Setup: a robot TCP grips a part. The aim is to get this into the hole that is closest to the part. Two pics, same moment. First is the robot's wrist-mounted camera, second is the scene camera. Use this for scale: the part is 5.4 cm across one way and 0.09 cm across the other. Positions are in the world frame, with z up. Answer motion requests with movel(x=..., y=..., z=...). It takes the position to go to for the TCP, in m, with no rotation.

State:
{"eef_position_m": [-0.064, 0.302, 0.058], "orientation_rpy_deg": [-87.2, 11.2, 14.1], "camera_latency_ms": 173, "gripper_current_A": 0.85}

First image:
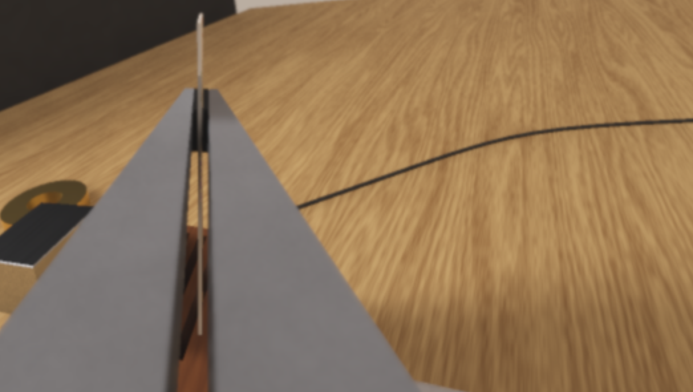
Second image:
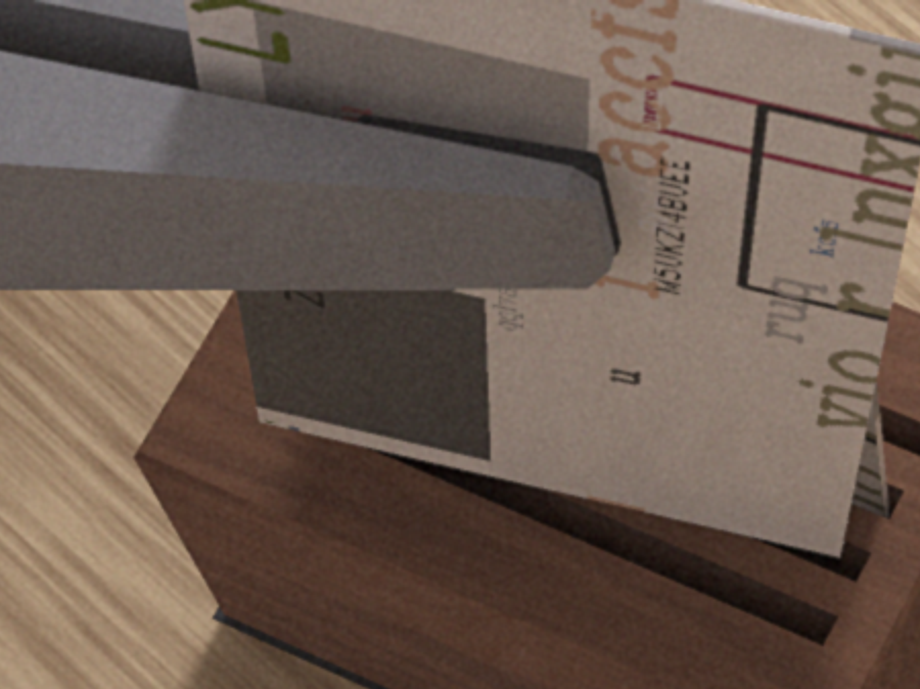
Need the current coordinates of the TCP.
[-0.064, 0.302, 0.058]
